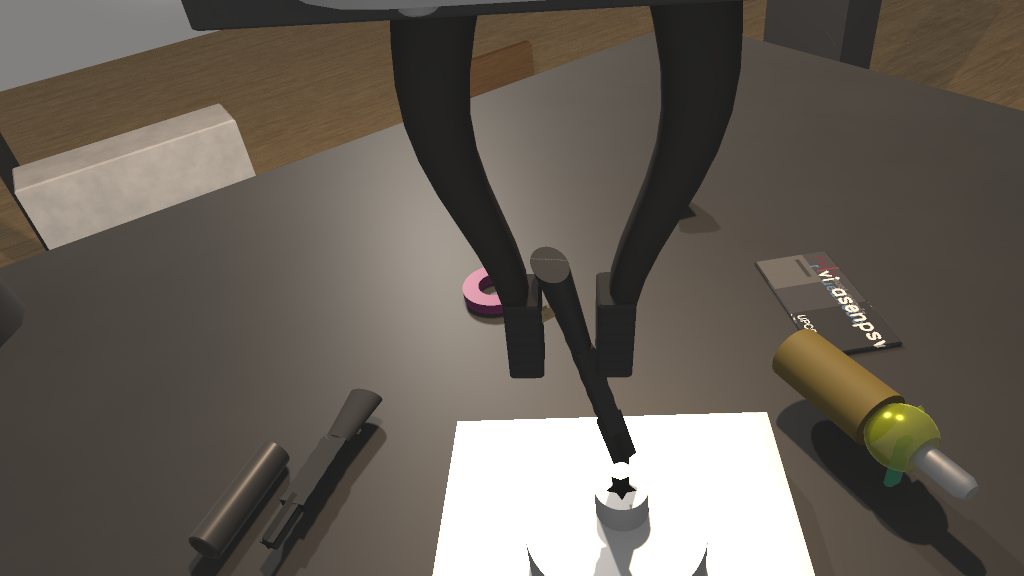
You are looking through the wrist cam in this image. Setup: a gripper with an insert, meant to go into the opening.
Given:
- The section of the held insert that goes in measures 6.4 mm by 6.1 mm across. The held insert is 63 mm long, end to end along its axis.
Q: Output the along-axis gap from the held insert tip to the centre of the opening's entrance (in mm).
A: 6.7 mm
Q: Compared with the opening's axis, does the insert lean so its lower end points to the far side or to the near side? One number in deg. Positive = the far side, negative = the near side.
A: 3.0
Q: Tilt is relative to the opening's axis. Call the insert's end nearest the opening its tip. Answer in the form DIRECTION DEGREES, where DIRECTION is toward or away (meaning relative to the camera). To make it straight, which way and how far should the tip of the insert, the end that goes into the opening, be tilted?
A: toward 3.0
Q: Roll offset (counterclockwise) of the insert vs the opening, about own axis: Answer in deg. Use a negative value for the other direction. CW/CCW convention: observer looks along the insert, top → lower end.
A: 22.4
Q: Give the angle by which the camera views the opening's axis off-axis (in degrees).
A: 36.9°
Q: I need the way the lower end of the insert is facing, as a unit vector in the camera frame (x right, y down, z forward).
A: [0.33, 0.74, 0.59]
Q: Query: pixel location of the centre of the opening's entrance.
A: (621, 486)
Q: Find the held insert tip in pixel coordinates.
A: (623, 455)
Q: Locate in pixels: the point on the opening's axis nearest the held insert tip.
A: (620, 469)
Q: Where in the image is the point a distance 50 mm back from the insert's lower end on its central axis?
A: (567, 311)
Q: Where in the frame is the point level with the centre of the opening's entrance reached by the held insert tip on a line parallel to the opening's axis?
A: (623, 472)
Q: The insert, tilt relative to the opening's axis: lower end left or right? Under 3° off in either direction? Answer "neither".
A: Right
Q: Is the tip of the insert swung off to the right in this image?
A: Yes.
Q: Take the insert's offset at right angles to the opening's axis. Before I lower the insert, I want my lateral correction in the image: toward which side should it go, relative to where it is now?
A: The left.
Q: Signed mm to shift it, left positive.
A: 0.8 mm
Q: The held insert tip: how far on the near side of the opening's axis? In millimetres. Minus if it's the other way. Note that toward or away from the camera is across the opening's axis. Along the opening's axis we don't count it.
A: -4.3
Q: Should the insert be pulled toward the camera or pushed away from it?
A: pulled
